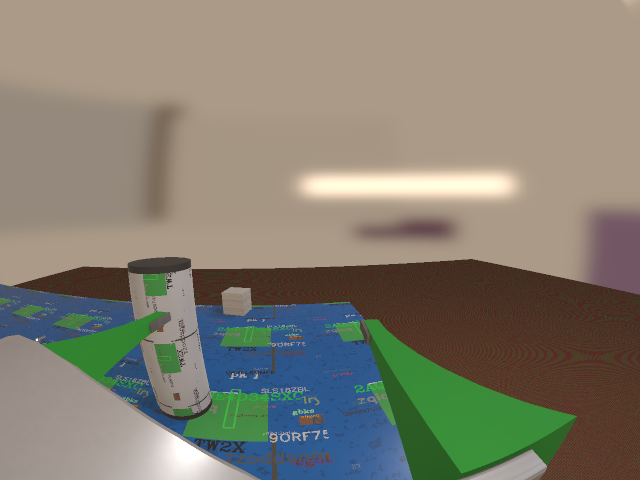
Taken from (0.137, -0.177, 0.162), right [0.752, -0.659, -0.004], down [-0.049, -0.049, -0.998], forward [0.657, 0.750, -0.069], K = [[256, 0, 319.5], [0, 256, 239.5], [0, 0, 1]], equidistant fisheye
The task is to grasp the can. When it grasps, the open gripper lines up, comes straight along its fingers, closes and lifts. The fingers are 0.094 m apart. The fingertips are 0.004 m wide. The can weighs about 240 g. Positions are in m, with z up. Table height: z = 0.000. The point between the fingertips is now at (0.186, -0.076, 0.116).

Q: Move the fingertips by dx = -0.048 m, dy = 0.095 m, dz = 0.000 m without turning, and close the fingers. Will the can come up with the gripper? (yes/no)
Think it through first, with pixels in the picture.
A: Open fingertips: (102, 285) and (196, 294)
Their height above the table: 0.116 m
Way in: clear.
The fingers overlap it by 0.004 m from their tips.
They only catch its edge, so the first finger pushes it aside.
Answer: no

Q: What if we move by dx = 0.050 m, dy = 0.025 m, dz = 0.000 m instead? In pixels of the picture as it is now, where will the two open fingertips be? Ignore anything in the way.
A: (238, 292) and (380, 292)

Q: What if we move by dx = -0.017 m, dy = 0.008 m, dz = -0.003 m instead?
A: (140, 319) and (320, 334)

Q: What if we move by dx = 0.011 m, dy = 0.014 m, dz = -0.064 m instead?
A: (202, 395) and (348, 404)

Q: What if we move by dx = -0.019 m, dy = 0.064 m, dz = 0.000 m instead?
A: (134, 291) and (256, 300)

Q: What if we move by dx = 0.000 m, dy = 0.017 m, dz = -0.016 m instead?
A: (170, 331) and (333, 341)

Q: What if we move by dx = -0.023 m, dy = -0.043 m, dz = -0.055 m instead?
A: (172, 461) and (393, 477)

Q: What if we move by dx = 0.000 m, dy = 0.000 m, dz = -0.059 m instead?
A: (191, 405) and (353, 417)

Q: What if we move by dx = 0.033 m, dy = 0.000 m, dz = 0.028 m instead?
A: (224, 256) and (400, 255)
